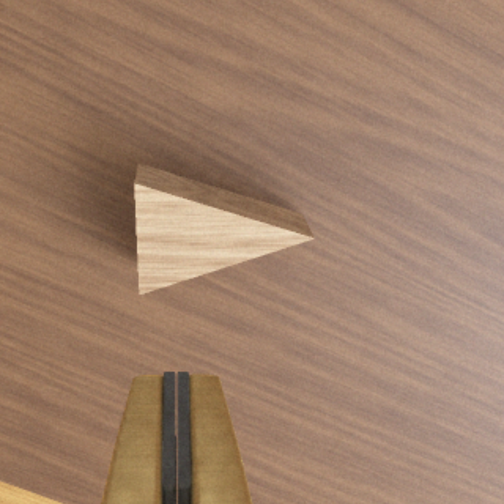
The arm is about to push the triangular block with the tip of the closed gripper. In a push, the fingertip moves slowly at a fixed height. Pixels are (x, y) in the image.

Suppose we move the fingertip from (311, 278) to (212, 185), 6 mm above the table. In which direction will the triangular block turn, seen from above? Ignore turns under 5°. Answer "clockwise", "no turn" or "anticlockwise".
anticlockwise
